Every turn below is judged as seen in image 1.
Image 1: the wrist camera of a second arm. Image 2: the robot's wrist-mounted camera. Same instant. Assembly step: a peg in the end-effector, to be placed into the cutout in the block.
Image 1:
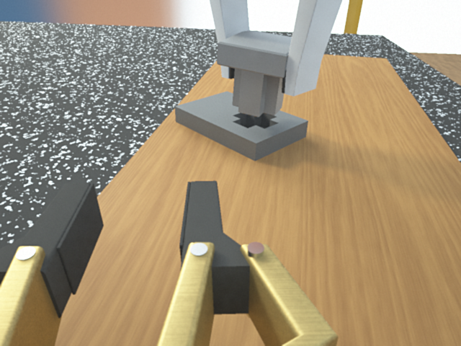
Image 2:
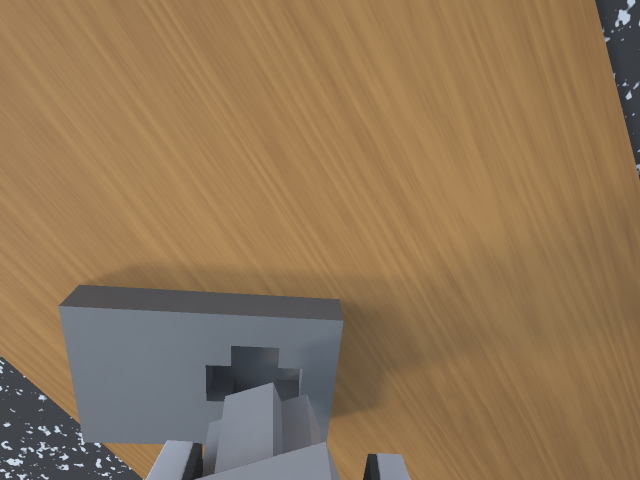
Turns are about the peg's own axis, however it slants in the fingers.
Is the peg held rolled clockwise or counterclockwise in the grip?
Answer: counterclockwise

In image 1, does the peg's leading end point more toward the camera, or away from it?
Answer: away

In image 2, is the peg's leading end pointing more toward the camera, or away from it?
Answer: away
